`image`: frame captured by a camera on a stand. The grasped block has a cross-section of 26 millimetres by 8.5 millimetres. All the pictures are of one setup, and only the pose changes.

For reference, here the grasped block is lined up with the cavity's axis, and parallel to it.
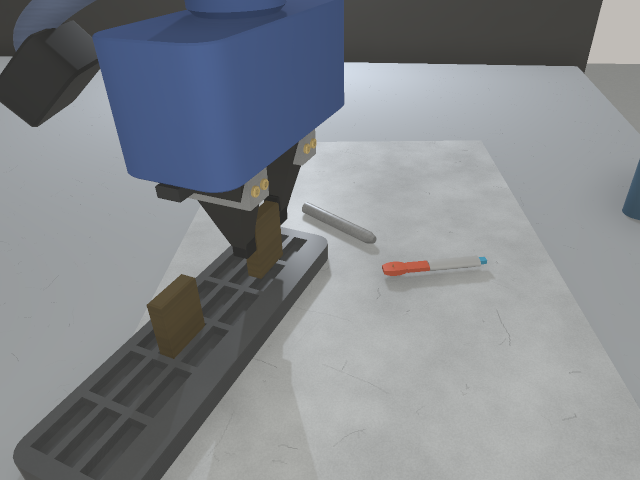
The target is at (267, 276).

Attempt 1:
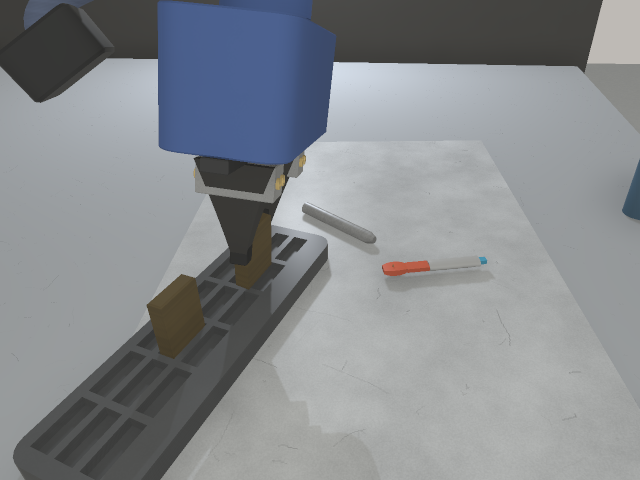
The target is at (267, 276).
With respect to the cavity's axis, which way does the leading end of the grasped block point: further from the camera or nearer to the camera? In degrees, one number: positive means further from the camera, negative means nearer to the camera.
6

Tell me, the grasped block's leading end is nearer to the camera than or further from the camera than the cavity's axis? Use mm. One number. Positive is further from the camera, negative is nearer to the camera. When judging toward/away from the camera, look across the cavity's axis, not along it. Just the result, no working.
-2.7

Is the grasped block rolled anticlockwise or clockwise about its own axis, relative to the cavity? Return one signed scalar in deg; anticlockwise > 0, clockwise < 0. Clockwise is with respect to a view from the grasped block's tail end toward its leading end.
-1

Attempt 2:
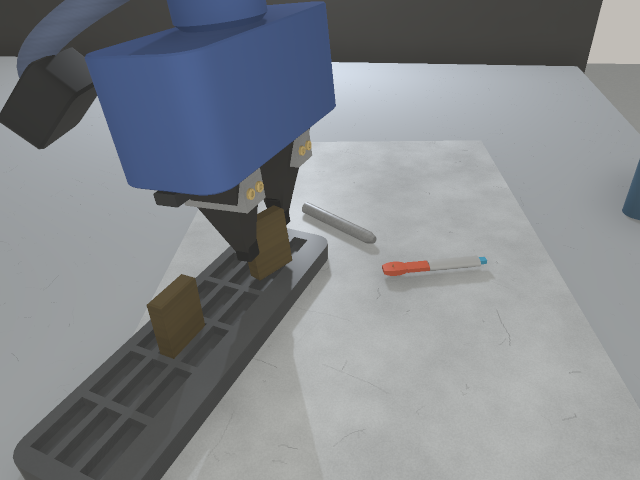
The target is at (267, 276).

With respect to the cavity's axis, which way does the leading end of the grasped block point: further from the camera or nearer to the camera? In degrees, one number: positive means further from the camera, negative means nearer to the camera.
-2

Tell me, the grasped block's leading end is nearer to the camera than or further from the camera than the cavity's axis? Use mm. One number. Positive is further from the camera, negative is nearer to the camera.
4.2

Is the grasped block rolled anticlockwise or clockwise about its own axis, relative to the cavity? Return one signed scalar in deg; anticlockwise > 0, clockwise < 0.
-20

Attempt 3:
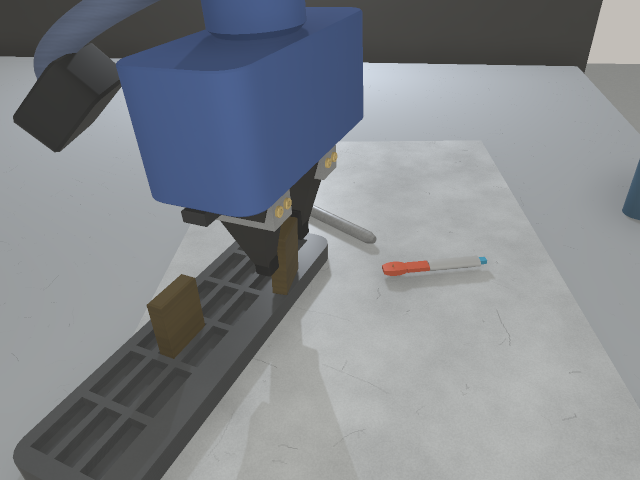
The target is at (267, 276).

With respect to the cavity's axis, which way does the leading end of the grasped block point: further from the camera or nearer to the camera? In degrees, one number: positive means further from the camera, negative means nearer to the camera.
0

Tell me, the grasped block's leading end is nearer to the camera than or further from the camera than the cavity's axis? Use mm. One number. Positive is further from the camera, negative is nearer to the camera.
-8.0

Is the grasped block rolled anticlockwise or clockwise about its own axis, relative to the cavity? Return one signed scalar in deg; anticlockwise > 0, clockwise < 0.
13

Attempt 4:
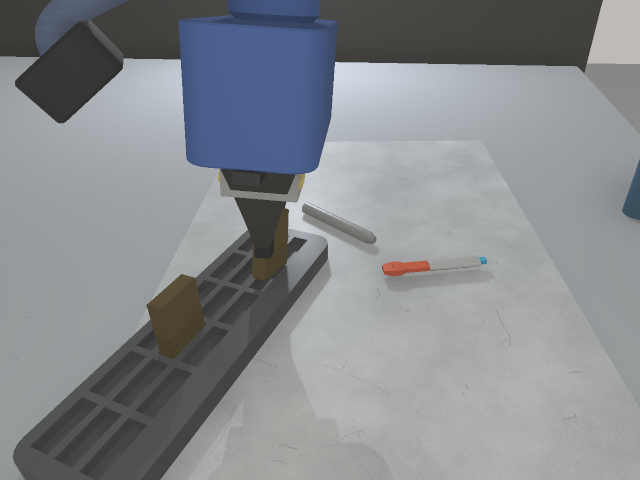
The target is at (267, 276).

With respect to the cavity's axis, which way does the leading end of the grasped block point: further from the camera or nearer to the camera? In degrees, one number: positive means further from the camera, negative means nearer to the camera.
-6

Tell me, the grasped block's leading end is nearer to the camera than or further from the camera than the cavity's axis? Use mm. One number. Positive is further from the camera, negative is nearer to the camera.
1.8

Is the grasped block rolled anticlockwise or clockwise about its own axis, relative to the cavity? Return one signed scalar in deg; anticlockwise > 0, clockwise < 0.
-1

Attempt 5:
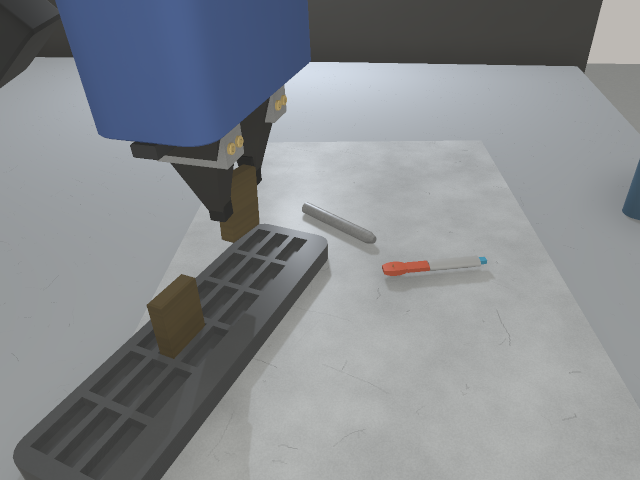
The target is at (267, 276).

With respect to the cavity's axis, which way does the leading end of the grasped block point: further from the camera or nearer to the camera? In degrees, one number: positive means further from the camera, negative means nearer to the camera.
-3

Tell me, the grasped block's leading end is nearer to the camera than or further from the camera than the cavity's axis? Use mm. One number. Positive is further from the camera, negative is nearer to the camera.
8.6

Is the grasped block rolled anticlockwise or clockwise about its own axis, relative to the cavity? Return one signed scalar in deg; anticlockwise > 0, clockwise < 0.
-2

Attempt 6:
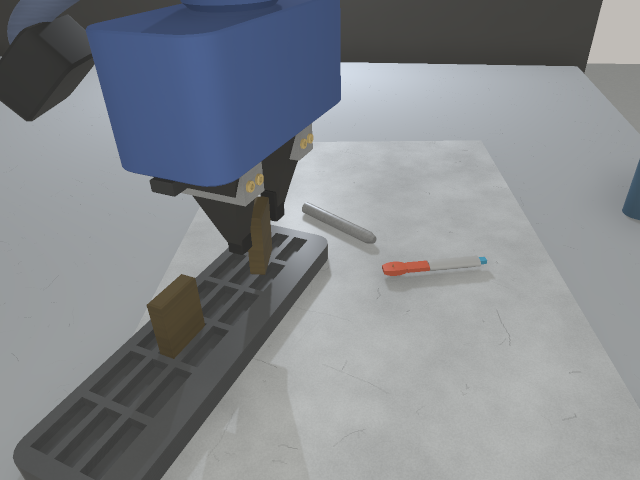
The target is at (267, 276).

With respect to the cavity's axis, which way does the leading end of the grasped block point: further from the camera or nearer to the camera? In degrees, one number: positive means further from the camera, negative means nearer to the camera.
0

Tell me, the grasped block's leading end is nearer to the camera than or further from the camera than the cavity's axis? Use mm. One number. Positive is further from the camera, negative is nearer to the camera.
0.8

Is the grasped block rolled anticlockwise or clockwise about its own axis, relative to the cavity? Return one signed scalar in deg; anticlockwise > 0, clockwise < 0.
20

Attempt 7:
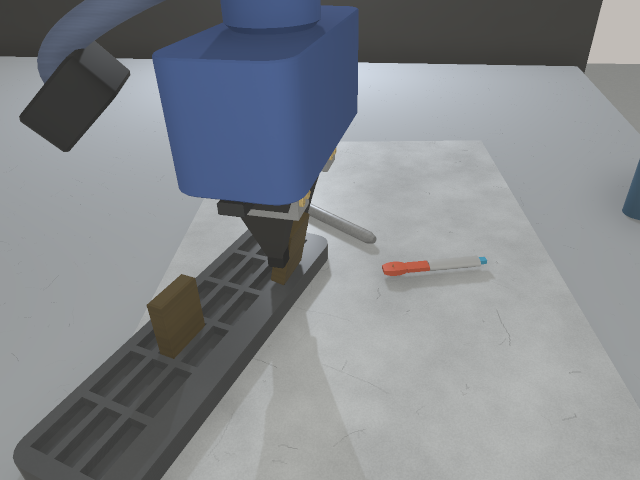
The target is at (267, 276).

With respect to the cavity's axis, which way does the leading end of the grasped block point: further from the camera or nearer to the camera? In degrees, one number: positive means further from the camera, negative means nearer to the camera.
7

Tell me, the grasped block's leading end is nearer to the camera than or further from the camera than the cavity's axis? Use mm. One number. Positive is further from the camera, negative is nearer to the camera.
1.6

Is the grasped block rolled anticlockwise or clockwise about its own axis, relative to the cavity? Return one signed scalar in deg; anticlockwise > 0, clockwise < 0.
4
